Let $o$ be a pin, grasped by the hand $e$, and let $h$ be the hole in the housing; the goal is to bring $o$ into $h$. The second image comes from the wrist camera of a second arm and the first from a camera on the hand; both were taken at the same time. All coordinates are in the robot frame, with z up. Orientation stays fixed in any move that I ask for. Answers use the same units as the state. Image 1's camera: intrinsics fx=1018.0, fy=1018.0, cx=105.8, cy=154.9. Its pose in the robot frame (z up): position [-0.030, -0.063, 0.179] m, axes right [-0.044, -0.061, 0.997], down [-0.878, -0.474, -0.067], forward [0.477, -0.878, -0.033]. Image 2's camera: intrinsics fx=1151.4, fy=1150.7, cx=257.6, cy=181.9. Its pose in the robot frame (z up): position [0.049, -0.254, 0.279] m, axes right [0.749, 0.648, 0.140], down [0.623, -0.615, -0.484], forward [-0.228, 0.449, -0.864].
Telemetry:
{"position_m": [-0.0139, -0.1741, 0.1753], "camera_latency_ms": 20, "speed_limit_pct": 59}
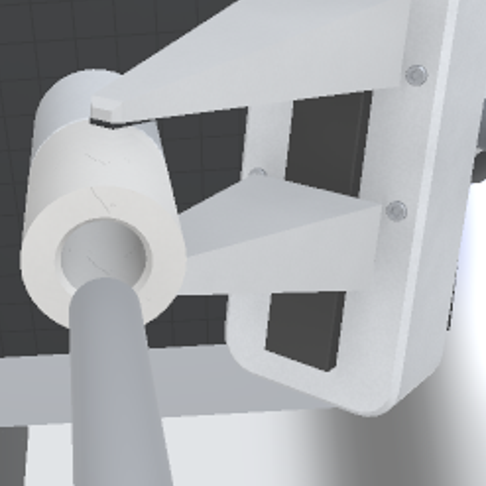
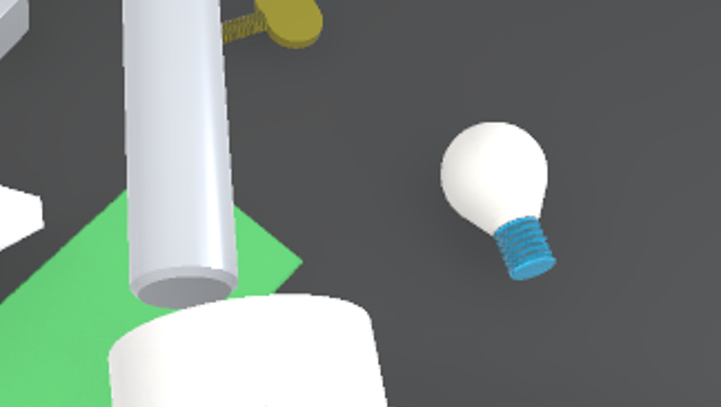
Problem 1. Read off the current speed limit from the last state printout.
59%
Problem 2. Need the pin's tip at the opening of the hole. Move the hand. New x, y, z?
[-0.0062, -0.1743, 0.1754]
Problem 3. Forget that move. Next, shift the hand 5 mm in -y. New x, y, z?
[-0.0139, -0.1791, 0.1753]
